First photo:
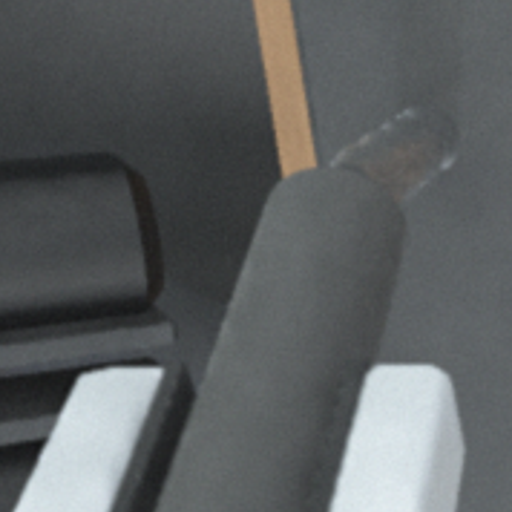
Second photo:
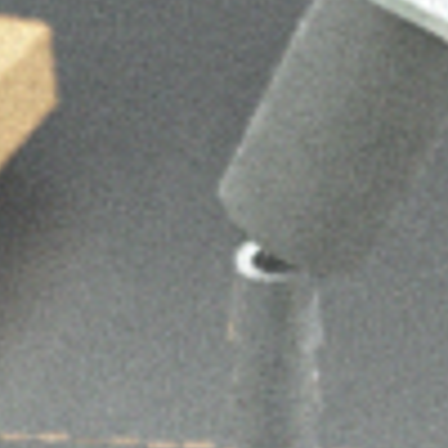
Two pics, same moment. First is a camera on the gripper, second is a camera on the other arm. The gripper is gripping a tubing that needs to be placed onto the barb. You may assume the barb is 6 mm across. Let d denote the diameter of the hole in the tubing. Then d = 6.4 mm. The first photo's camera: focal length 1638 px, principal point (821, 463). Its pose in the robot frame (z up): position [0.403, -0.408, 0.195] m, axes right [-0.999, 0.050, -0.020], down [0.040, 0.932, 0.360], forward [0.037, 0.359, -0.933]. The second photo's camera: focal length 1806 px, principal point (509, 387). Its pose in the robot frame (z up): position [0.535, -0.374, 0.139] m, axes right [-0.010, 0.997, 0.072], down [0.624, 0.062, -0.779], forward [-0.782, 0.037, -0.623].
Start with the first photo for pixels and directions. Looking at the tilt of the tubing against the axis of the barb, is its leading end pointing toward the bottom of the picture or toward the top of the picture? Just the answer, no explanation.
up
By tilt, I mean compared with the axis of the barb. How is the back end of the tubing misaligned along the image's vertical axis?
Tilted down
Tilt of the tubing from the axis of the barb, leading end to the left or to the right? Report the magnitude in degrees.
3 degrees left
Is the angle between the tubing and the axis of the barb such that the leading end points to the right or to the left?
left
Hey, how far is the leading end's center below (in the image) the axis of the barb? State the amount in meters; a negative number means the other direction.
0.0014
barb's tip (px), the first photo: (347, 195)
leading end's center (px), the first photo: (338, 222)
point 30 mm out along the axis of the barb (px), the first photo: (198, 302)
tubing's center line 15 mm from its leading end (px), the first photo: (297, 355)
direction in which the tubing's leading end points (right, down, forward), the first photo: [-0.03, -0.70, 0.71]
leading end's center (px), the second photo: (296, 222)
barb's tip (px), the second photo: (274, 260)
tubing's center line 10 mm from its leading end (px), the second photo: (365, 93)
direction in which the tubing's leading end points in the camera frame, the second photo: [-0.47, 0.70, 0.53]
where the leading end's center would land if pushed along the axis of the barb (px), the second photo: (296, 261)
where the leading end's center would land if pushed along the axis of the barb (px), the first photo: (349, 213)
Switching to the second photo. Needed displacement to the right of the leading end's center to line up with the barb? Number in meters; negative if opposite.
-0.0013
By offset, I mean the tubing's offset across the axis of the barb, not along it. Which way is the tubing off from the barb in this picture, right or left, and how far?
Right, 1.3 mm
